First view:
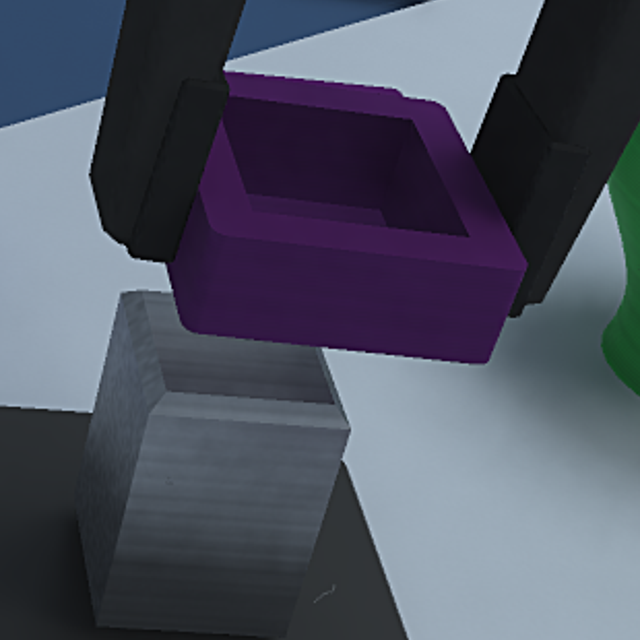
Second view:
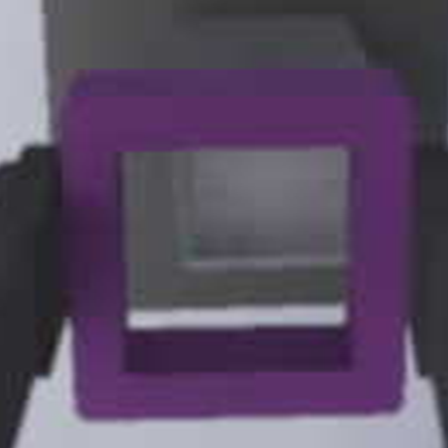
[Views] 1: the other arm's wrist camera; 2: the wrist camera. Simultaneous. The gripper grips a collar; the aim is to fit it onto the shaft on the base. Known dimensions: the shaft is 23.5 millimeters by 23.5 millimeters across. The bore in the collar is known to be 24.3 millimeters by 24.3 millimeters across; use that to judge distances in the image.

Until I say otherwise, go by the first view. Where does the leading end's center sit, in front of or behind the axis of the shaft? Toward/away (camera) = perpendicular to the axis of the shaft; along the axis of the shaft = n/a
Behind
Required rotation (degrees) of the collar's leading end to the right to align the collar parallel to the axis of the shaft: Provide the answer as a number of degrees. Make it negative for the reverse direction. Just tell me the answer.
+2
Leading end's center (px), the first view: [305, 256]
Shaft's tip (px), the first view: [235, 345]
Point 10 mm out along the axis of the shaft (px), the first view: [254, 275]
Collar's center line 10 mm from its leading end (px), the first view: [329, 184]
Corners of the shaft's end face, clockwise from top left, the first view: [141, 289], [298, 303], [335, 404], [166, 391]
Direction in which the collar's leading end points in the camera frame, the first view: [-0.19, 0.84, 0.51]
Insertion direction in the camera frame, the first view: [-0.15, 0.85, 0.50]
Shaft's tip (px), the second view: [277, 179]
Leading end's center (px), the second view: [236, 223]
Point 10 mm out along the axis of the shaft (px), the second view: [284, 208]
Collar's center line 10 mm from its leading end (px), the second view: [238, 254]
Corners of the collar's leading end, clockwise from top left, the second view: [68, 69], [398, 65], [390, 364], [83, 371]
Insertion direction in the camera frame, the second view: [-0.08, -0.35, 0.93]
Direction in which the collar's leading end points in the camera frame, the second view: [-0.04, -0.34, 0.94]
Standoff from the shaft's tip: 12.7 mm
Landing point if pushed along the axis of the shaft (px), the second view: [230, 185]
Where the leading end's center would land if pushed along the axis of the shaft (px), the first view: [279, 346]
